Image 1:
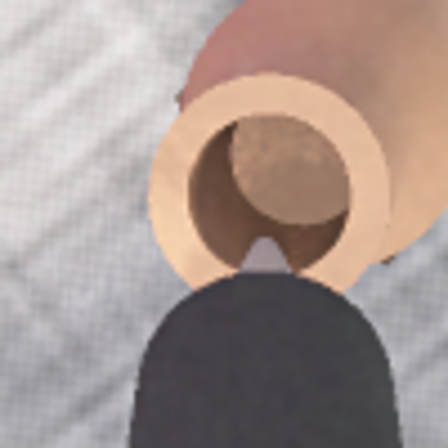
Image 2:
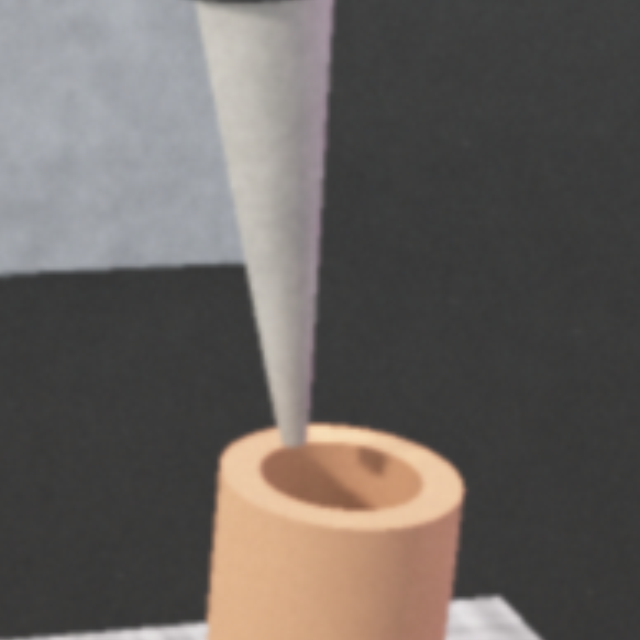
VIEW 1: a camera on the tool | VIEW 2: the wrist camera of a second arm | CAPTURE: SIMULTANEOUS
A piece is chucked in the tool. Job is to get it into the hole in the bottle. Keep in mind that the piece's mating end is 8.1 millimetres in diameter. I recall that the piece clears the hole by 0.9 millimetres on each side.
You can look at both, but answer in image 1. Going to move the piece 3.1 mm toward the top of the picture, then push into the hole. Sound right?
No. Tilt the piece's back end 5° to the left and 7° toward the top of the picture, pivoting on its tip. Then make that move, and guide it straight in.
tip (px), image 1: (265, 250)
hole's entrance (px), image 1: (269, 195)
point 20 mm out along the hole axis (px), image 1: (240, 232)
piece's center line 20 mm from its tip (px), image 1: (265, 341)
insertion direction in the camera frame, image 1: [0.08, -0.02, 1.00]
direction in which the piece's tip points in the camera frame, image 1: [0.00, -0.14, 0.99]
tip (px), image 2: (294, 440)
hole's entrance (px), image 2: (341, 475)
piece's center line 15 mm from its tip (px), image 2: (278, 209)
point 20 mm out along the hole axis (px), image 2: (371, 159)
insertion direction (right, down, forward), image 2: [-0.06, 0.96, 0.29]
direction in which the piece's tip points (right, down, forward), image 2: [0.09, 0.95, 0.31]
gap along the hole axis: 1.5 mm
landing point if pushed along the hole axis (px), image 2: (292, 463)
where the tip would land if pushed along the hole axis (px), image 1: (267, 247)

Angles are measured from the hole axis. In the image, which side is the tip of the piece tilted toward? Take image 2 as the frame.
Right
